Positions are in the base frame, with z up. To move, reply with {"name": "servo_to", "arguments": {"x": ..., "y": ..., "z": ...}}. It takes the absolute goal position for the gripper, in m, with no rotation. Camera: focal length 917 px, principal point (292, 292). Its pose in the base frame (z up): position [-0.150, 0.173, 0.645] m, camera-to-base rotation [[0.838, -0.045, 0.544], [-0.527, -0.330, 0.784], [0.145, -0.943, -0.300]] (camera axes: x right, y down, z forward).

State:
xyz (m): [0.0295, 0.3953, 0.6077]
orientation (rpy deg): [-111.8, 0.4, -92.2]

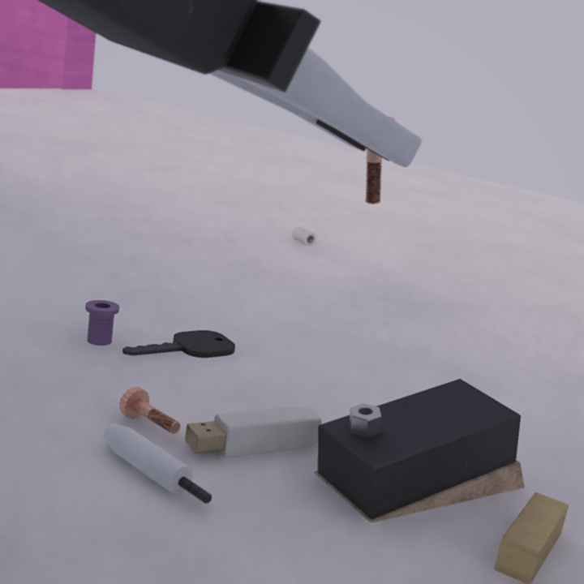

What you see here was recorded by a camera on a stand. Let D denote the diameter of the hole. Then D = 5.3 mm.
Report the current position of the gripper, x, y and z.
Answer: [0.0295, 0.3953, 0.6077]

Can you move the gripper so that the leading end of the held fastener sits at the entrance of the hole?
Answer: {"name": "servo_to", "arguments": {"x": 0.0424, "y": 0.3953, "z": 0.5332}}
